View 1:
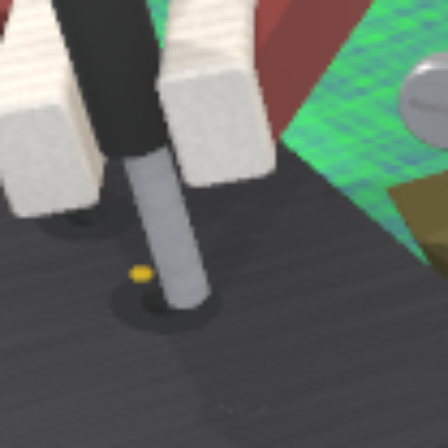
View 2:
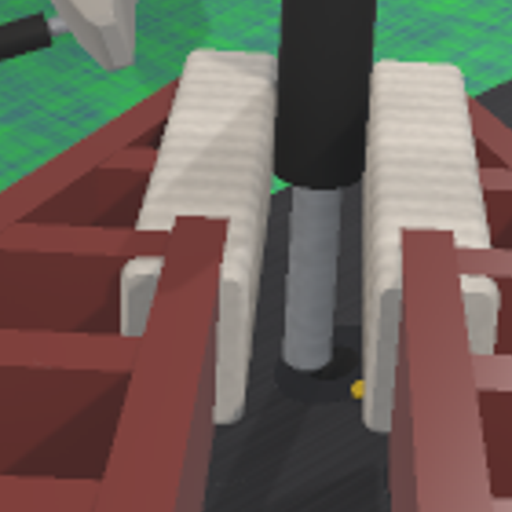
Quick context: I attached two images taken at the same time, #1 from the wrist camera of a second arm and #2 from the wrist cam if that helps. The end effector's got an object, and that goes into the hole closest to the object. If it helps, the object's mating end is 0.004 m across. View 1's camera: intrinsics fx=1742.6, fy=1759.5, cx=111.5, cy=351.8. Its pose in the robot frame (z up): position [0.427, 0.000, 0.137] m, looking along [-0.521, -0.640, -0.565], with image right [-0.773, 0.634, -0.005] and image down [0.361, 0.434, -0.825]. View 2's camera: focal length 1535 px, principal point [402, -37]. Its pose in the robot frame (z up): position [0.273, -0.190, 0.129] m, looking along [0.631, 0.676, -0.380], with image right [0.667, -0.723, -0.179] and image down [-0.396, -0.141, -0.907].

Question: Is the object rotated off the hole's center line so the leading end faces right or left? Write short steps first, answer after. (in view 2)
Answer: Leading end at [306, 362]
30 mm back along its center line: [327, 31]
If it were straight, that would be at [228, 49]
The difference has a component of 101.3 px right
At about 12.82 px/mm, that's 101.3 / 12.82 = 7.9 mm
Its upper end leans asin(7.9 / 30) = 15° that way, so its leading end points left
Final answer: Left
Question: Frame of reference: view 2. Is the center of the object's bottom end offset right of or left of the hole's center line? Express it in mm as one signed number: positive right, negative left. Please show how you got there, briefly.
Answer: Leading end at [306, 362], hole at [333, 363]
Gap along the axis ≈ 0.5 mm
Pushed straight in, it lands at [307, 367]
Its miss has a component of 26.0 px left
Scale that way ≈ 11.84 px/mm
Offset = 26.0 / 11.84 = 2.2 mm
Final answer: -2.2
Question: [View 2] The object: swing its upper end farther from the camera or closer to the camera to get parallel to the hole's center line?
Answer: Closer
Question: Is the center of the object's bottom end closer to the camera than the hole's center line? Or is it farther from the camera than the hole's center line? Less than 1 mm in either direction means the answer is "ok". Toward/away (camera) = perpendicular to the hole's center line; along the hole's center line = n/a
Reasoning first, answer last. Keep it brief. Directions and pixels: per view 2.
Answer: View 2: leading end at [306, 362], hole at [333, 363]
View 1: leading end at [189, 299], hole at [165, 302]
Let g be the gap along the axis, d the offset away from view 2's camera, and s the offset to the right in view 2
s ≈ -2.2 mm
In view 2 it looks 0.7 mm out along the axis: 0.81 g + 0.59 d + 0.01 s = 0.7
In view 1 it looks 0.3 mm out along the axis: 0.84 g - 0.54 d - 0.05 s = 0.3
Solving: g = 0.5 mm, d = 0.5 mm
Final answer: ok
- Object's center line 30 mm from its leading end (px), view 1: [101, 10]
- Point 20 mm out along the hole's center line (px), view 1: [168, 104]
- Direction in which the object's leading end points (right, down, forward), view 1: [0.27, 0.76, 0.59]
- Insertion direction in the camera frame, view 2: [0.18, 0.91, 0.38]
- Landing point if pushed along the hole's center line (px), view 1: [189, 304]
